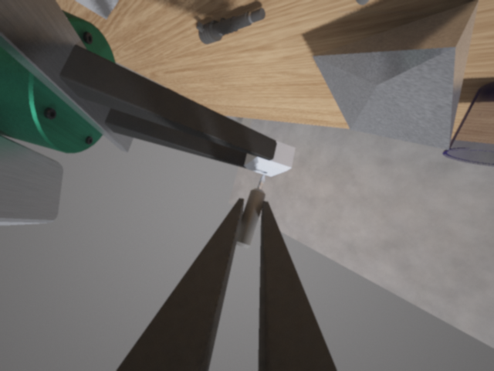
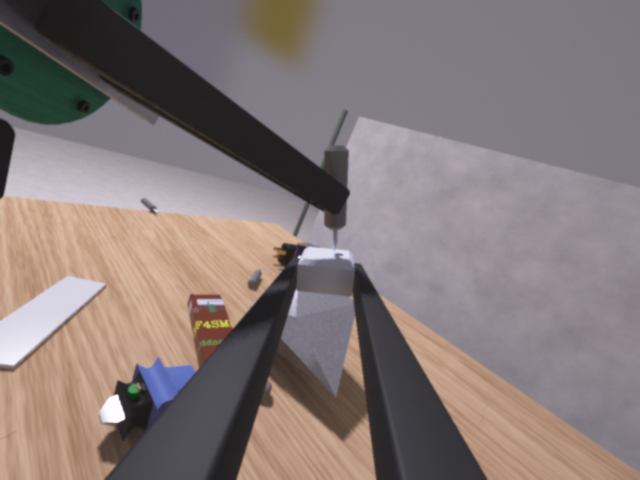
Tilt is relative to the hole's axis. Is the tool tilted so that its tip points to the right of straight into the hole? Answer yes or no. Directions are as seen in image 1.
yes
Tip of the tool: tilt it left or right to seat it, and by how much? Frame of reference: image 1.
Left by 5°
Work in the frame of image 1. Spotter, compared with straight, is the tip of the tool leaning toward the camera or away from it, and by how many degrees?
Away from the camera, 6°
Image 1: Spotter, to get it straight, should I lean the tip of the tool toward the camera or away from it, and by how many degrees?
Toward the camera, 6°
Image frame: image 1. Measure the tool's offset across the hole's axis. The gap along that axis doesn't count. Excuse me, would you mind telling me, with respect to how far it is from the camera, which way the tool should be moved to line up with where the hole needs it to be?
Farther from the camera
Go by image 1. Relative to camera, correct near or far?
Far
